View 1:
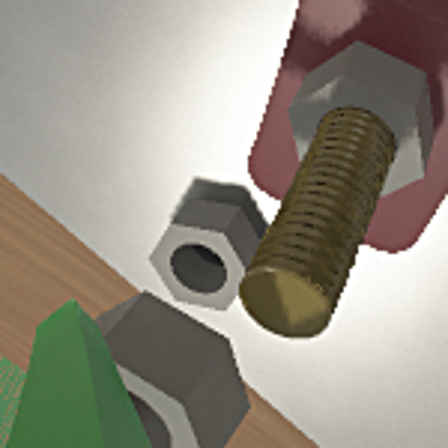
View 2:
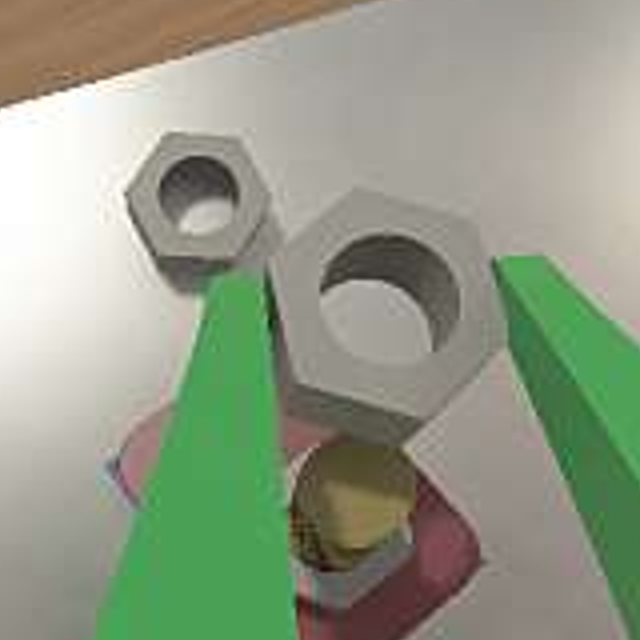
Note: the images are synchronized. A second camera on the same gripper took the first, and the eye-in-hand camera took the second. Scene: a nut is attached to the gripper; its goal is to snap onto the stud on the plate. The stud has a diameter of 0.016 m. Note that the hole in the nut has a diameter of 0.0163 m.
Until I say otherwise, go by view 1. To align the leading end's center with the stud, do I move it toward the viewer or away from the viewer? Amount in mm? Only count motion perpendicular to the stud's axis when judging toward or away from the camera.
13.3 mm toward
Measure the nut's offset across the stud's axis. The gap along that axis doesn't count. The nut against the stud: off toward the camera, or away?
away
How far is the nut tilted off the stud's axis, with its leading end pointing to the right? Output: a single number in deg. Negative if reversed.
5
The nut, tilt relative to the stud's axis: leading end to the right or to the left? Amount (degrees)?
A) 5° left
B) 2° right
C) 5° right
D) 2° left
C
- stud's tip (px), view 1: [282, 306]
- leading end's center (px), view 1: [174, 359]
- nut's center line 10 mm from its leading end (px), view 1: [140, 402]
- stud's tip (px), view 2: [357, 487]
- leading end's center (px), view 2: [368, 338]
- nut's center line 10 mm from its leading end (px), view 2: [384, 309]
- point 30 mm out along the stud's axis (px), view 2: [387, 442]
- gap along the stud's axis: 9.3 mm
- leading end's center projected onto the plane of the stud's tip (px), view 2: [361, 359]
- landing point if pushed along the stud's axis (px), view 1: [198, 317]
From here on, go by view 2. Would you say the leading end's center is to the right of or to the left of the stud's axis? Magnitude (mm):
1.4 mm right
